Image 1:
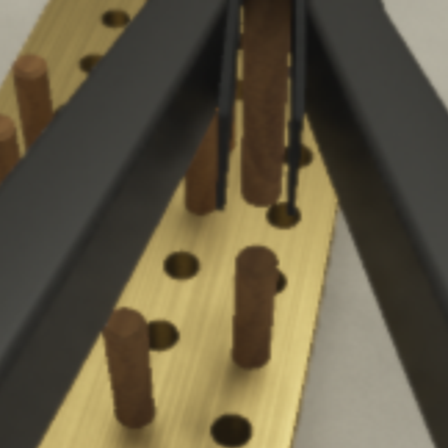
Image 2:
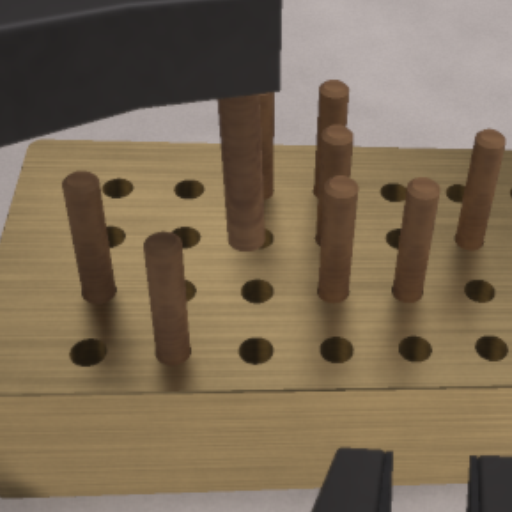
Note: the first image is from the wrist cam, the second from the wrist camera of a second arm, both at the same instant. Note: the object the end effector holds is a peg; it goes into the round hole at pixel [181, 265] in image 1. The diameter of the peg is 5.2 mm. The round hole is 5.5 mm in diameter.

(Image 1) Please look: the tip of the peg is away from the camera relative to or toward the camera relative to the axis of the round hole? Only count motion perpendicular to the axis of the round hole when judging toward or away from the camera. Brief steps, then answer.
Image 1: tip at [261, 195], round hole at [181, 265]
Image 2: tip at [246, 242], round hole at [257, 291]
Let g be the gap along the axis, d the offset away from image 1's camera, and s the offset to the right in image 1
s ≈ 10.6 mm
In image 1 it looks 9.0 mm out along the axis: 0.56 g + 0.83 d - 0.05 s = 9.0
In image 2 it looks -1.5 mm across the axis (right is positive): 0.98 d + 0.19 s = -1.5
Solving: g = 22.3 mm, d = -3.6 mm
So: Toward
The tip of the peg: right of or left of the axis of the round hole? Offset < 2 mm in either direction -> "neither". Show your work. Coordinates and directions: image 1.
Tip at [261, 195], round hole at [181, 265]
Gap along the axis ≈ 22.2 mm
Pushed straight in, it lands at [255, 286]
Its miss has a component of 74.2 px right
Scale that way ≈ 7.03 px/mm
Offset = 74.2 / 7.03 = 10.6 mm
So: Right
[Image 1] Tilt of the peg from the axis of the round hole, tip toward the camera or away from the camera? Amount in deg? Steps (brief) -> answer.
If it were straight, the peg would be seen about 38° from end-on
It's seen about 36° from end-on
Its tail end leans 38 - 36 = 2° toward the camera, so its tip points away from the camera
So: 2° away
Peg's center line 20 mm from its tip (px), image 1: [264, 93]
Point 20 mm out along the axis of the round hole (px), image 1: [179, 183]
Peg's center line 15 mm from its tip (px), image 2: [242, 160]
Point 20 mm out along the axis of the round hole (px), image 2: [257, 202]
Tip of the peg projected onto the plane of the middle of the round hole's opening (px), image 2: [247, 342]
